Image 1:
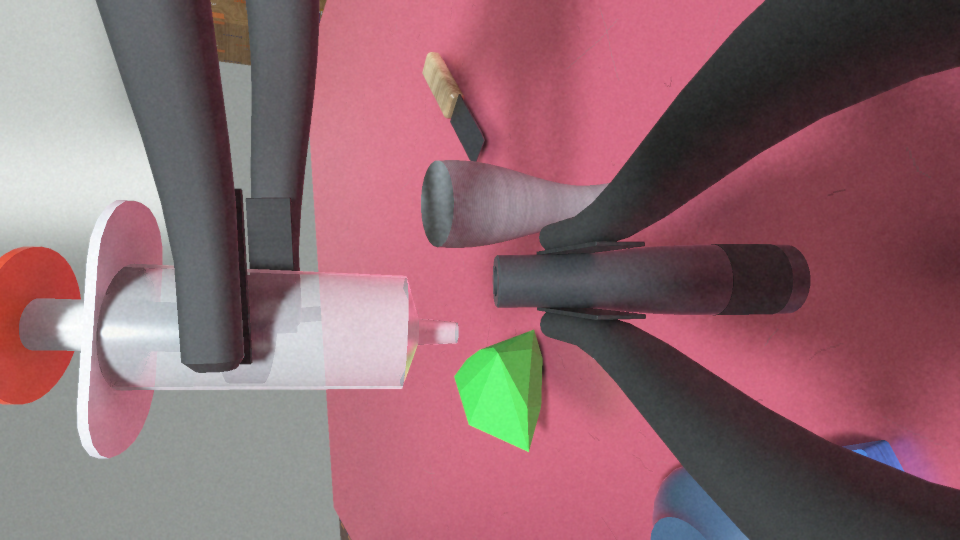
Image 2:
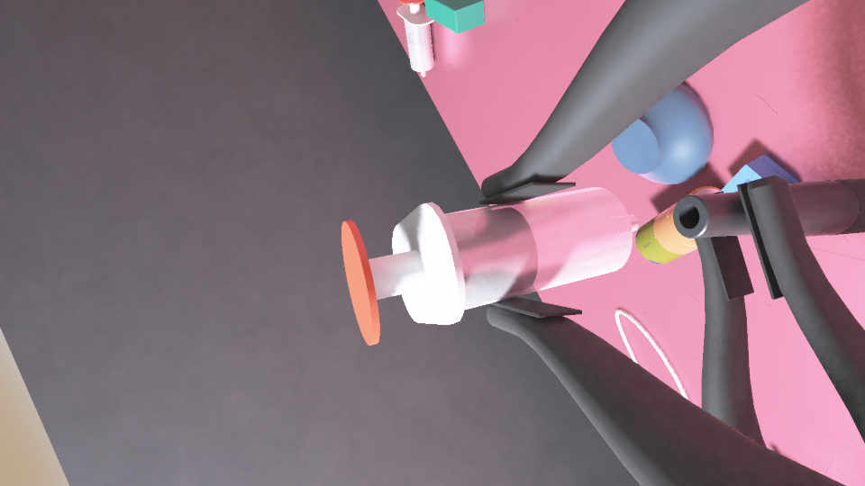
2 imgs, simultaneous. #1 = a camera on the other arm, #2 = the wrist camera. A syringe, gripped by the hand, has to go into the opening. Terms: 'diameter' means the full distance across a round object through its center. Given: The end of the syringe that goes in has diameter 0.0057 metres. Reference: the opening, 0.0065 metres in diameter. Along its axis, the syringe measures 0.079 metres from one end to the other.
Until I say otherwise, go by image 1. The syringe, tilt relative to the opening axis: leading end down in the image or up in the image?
Down
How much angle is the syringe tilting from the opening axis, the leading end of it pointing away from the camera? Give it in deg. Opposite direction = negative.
7.5
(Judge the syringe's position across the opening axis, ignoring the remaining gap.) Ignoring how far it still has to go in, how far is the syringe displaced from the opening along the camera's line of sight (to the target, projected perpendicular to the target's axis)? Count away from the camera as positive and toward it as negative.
+1.6 mm
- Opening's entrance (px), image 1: [495, 281]
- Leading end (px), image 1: [456, 332]
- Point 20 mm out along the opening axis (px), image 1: [401, 282]
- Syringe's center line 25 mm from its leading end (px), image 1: [336, 330]
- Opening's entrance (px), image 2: [689, 216]
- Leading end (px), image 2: [632, 222]
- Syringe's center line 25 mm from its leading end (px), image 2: [557, 239]
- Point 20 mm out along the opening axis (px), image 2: [623, 221]
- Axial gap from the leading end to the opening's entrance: 8.4 mm
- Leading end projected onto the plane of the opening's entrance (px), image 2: [657, 221]
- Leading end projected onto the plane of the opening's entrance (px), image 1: [495, 331]
